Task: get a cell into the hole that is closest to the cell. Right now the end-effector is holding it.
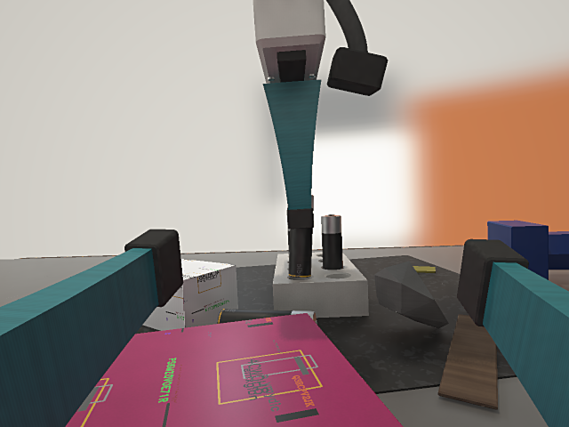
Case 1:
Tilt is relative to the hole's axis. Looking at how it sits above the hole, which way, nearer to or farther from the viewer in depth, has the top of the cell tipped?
Away from the viewer
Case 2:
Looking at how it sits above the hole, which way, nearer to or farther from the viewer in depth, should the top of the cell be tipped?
Toward the viewer
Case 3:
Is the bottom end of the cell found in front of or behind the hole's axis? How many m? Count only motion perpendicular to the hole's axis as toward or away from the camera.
Can't tell exactly from this view: probably between 0.0110 m in front and 0.0030 m behind. A closer look or another angle would help.
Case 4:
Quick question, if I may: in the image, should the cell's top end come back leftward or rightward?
It should come back 5° leftward.
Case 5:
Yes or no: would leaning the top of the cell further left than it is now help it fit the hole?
yes
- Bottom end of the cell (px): [299, 275]
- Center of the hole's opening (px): [300, 276]
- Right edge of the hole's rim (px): [312, 276]
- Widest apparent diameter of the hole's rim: 24 px
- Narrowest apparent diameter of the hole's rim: 6 px
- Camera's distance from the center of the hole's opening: 28.9 cm
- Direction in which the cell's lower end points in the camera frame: [-0.04, 1.00, -0.01]
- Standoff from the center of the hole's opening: 0.0025 m
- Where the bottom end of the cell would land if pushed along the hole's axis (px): [299, 278]
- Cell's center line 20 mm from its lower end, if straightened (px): [298, 251]
